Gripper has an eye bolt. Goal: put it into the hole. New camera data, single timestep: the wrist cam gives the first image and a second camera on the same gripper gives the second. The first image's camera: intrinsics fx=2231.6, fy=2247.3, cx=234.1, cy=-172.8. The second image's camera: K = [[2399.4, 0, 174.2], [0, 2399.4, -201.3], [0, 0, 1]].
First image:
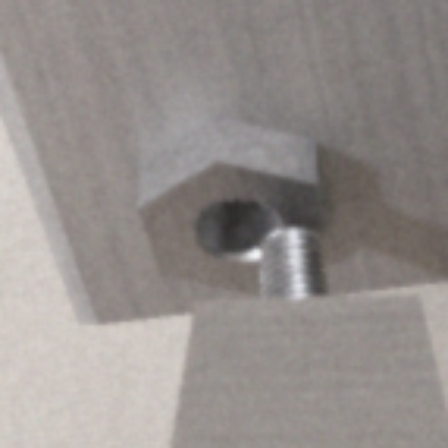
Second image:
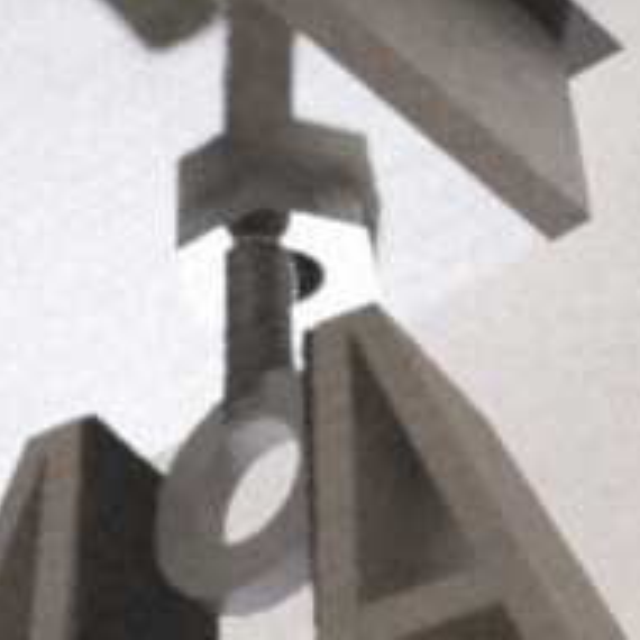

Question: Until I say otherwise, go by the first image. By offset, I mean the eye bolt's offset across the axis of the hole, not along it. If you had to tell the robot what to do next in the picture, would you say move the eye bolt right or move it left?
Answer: I'd say move it left.
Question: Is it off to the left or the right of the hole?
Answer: right
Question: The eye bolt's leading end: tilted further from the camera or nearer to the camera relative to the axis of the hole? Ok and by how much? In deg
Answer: 0.5° nearer
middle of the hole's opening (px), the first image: (237, 230)
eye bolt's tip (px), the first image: (291, 247)
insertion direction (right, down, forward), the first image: [0.00, -0.64, 0.77]
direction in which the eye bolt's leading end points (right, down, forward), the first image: [-0.04, -0.64, 0.77]
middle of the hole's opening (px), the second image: (279, 277)
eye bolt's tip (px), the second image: (257, 257)
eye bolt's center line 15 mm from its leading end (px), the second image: (261, 486)
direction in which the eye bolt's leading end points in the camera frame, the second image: [0.01, -0.60, 0.80]
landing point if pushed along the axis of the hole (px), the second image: (256, 243)
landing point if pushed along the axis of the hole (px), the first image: (291, 234)
